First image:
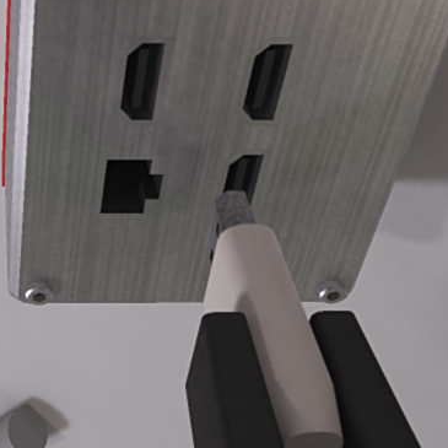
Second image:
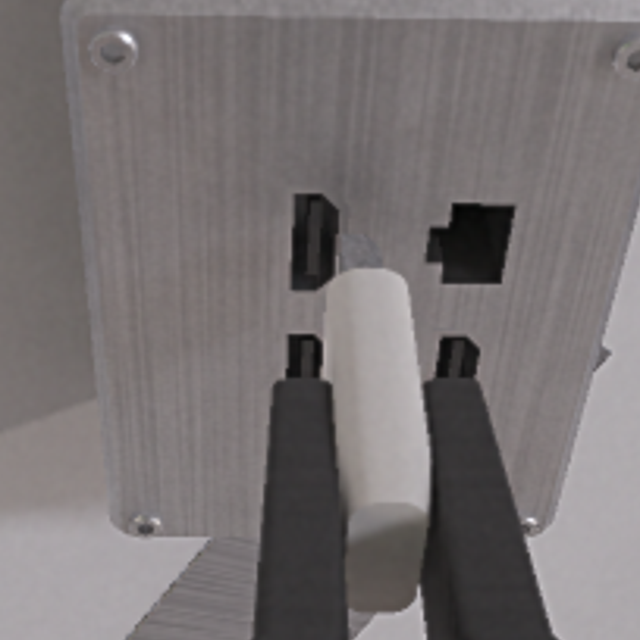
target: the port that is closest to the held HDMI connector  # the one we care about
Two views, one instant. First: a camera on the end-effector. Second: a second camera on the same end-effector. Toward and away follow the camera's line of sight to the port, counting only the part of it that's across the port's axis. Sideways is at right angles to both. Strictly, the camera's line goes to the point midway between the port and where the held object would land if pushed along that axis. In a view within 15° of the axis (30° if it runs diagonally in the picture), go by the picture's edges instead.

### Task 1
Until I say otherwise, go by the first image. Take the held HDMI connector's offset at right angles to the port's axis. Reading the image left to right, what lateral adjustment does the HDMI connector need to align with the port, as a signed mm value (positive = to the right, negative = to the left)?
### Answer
+4.4 mm
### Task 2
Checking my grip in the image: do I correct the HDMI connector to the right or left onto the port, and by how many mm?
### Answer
Right, 4.4 mm
